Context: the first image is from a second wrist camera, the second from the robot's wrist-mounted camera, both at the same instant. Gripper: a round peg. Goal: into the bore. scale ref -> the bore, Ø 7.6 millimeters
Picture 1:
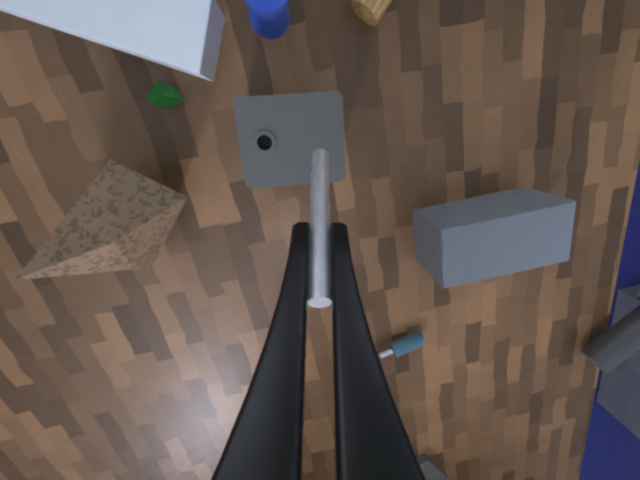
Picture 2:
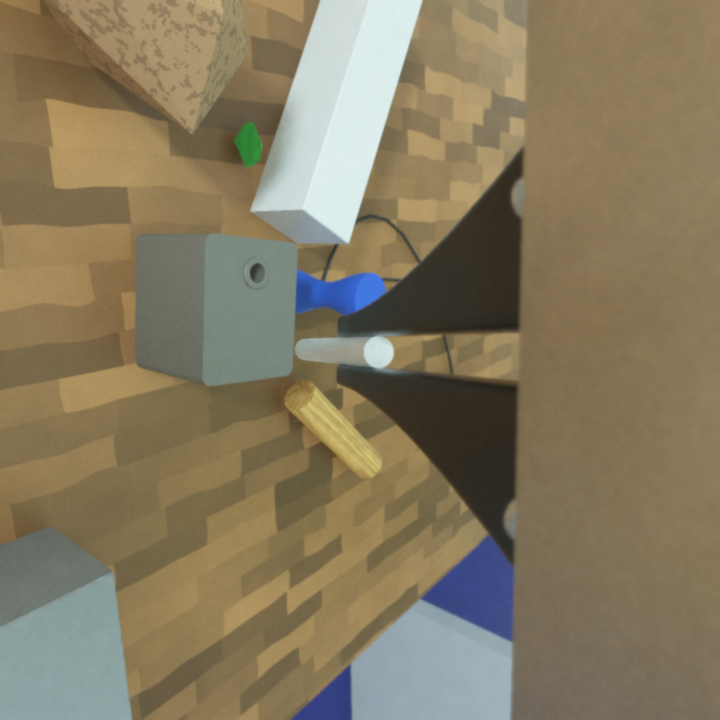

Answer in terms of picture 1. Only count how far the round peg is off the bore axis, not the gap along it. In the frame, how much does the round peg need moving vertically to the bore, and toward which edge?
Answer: 3.8 mm, toward the top edge

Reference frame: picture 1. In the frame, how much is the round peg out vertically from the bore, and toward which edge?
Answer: 3.8 mm, toward the bottom edge

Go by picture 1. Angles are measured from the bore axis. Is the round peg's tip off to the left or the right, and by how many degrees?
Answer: The right, 6°

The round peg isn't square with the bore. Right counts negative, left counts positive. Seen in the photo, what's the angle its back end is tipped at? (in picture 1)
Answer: 6°

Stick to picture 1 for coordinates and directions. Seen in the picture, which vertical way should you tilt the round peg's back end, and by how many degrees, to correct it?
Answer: Up, 32°

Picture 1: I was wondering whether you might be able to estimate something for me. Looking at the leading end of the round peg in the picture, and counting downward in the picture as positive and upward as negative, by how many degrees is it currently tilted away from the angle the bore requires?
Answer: -32°
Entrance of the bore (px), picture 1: x=264, y=142
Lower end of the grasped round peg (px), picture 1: x=320, y=155
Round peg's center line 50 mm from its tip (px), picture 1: x=319, y=249
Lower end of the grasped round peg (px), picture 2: x=305, y=349
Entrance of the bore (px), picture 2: x=257, y=273
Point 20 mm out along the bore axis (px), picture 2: x=294, y=275
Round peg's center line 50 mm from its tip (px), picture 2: x=351, y=351
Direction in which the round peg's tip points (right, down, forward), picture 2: [-0.33, -0.02, 0.94]
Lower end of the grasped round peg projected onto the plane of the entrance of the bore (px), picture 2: x=244, y=338
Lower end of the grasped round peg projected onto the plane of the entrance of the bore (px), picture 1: x=313, y=149
